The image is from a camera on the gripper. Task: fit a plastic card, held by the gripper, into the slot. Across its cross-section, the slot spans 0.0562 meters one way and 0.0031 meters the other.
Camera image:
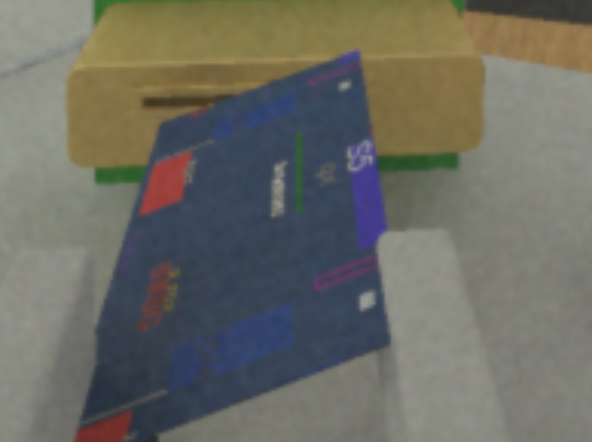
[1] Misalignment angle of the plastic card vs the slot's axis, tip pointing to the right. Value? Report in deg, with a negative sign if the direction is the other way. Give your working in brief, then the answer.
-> Tip at [260, 87]
50 mm back along its center line: [246, 227]
If it were straight, that would be at [250, 221]
The difference has a component of 3.4 px to the left
At about 5.24 px/mm, that's 3.4 / 5.24 = 0.6 mm
Its rear end leans asin(0.6 / 50) = 1° that way, so its tip points to the right
Answer: 1

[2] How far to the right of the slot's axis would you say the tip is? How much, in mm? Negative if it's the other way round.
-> 2.5

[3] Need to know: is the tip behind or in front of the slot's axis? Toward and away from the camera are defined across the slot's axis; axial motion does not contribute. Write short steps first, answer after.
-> Tip at [260, 87], slot at [249, 99]
Gap along the axis ≈ 6.4 mm
Pushed straight in, it lands at [261, 74]
Its miss has a component of 25.5 px toward the viewer
Scale that way ≈ 3.63 px/mm
Offset = 25.5 / 3.63 = 7.0 mm
Answer: in front

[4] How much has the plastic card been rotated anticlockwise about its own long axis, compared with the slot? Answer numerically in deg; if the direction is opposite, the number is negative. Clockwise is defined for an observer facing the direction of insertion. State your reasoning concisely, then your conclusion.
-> Across its tip, its midline runs from [166, 122] to [354, 52]
Matched to the slot, that would run from [159, 89] to [360, 84]
So it's rolled about 20° anticlockwise
Answer: 20

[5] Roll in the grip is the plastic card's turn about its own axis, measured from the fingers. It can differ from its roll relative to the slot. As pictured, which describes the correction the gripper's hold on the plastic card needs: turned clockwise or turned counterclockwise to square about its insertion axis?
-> It needs to be turned clockwise.

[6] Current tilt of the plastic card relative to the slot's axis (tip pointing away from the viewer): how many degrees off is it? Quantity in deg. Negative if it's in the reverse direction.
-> -1

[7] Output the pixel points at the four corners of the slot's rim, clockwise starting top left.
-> [141, 97], [355, 90], [355, 101], [141, 109]
